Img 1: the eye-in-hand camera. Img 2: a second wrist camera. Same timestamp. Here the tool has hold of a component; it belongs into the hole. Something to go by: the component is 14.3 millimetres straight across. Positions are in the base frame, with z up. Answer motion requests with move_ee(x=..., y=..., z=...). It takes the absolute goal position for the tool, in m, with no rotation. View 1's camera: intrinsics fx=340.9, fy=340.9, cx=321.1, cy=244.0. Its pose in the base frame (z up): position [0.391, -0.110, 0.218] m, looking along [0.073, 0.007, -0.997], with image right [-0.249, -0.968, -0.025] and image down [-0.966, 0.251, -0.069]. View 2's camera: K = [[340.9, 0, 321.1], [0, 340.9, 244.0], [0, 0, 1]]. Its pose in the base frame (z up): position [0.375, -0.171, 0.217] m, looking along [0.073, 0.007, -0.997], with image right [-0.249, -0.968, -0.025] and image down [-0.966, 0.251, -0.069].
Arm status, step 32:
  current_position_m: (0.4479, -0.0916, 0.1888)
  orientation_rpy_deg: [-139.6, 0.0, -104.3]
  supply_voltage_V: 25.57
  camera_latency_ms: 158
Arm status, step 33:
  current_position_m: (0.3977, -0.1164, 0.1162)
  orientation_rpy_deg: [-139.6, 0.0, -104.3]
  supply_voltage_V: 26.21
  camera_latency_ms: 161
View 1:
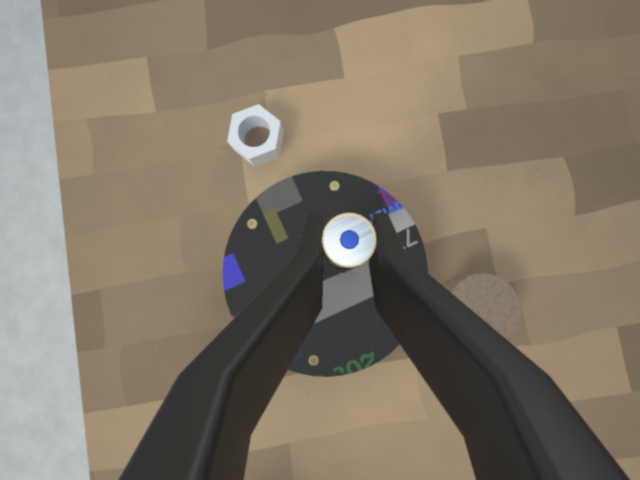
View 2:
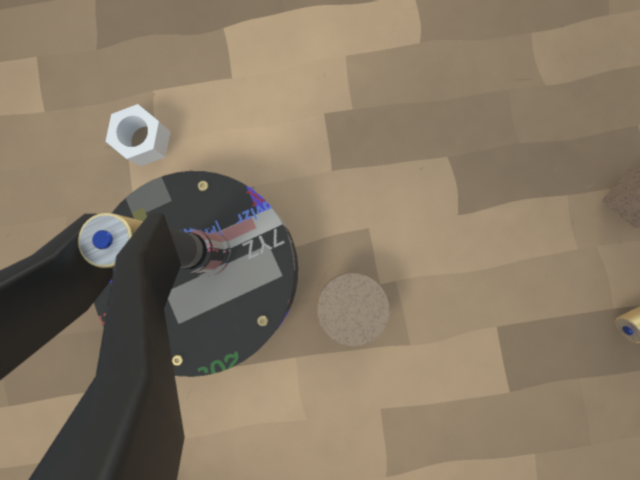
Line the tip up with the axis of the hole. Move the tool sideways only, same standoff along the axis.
move_ee(x=0.3976, y=-0.1165, z=0.1162)

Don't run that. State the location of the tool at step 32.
(0.4479, -0.0916, 0.1888)
